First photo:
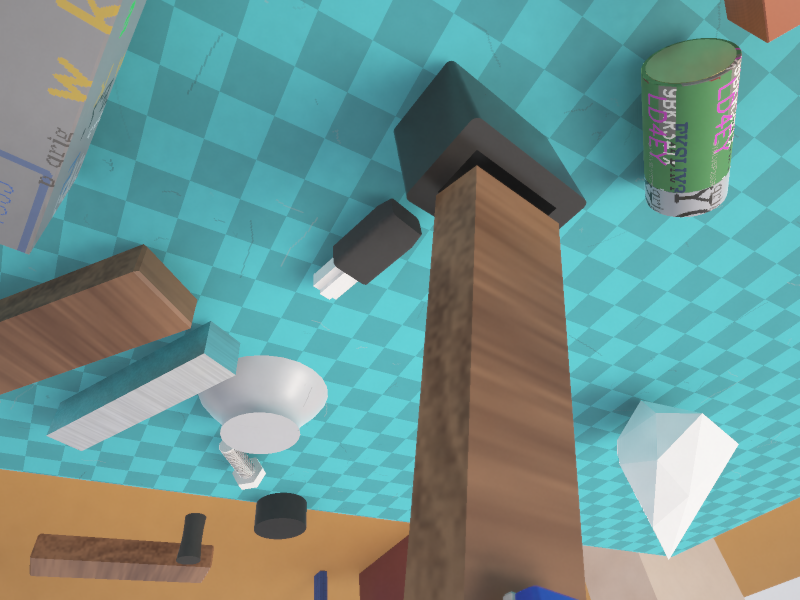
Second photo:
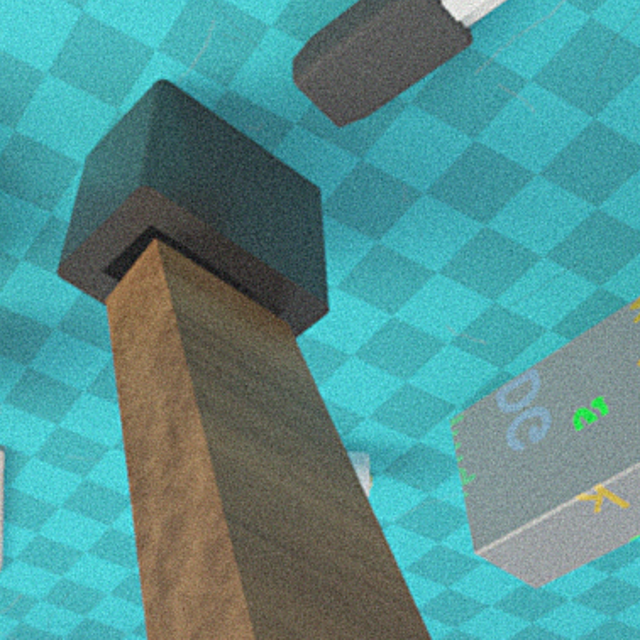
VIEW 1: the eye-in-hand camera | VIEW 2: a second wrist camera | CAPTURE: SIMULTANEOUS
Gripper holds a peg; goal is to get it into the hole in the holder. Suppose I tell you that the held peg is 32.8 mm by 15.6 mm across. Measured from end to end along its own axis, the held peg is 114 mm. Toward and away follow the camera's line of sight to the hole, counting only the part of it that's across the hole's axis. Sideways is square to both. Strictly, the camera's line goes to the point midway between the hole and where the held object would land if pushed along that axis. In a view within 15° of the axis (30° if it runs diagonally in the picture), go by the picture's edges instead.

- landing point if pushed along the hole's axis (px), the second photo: [199, 294]
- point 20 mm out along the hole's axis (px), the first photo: [516, 243]
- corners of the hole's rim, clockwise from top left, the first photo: [476, 149], [556, 208], [517, 243], [437, 192]
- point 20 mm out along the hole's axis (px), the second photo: [186, 367]
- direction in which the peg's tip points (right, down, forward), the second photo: [-0.12, -0.37, 0.92]
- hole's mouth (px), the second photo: [193, 291]
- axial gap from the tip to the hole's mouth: 4 mm
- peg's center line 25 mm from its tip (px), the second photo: [219, 381]
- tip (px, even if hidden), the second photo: [198, 309]
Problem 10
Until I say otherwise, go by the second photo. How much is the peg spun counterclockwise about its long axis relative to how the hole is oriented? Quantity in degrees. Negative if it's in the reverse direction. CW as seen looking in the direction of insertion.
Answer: 0
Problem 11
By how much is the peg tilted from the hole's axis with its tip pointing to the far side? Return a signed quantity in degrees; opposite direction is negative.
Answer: 15
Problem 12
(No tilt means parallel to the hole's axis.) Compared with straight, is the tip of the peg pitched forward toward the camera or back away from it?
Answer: The tip is pitched back away from the camera.
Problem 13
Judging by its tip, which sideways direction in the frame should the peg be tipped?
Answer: Right
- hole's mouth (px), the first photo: [498, 200]
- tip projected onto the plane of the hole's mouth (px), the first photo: [495, 198]
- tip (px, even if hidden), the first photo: [498, 206]
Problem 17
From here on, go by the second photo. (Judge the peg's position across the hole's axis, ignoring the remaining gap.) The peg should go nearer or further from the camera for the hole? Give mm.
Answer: Nearer, 1 mm.
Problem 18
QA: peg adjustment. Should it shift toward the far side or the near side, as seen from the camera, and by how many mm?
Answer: Near side, 1 mm
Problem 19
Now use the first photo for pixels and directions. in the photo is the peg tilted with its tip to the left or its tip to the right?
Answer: right
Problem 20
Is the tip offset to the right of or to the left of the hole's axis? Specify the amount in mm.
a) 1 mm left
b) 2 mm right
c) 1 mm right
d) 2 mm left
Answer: a
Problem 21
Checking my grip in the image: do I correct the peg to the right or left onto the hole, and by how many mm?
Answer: Right, 1 mm
